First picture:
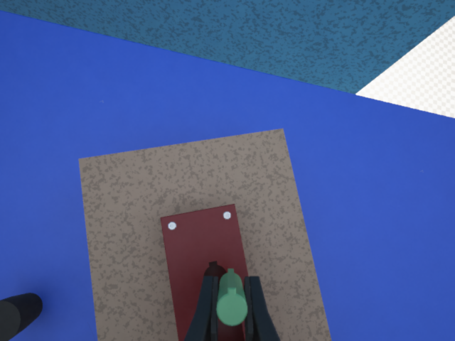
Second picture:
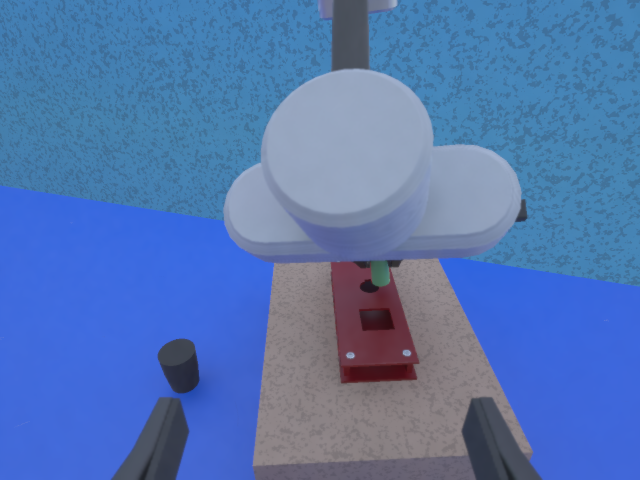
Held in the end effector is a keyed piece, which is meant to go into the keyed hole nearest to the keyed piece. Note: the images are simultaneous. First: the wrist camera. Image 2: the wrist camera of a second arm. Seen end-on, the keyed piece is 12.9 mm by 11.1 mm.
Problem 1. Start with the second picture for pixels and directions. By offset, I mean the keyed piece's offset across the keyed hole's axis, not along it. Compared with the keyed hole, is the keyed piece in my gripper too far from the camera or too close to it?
It's too close to the camera.

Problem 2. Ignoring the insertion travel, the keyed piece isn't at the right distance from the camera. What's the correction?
Move it farther from the camera.

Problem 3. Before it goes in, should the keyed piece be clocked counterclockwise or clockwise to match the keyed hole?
counterclockwise

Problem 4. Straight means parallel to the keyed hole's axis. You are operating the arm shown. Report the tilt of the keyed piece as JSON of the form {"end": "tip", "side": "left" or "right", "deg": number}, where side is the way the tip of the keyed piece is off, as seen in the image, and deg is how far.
{"end": "tip", "side": "right", "deg": 7}

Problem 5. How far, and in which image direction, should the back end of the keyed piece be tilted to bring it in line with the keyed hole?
7° to the right

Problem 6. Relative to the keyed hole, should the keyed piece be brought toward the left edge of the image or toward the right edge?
It should be brought toward the left edge.

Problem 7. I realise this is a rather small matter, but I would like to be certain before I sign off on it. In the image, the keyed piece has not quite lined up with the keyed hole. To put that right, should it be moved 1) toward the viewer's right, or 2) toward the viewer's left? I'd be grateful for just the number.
2
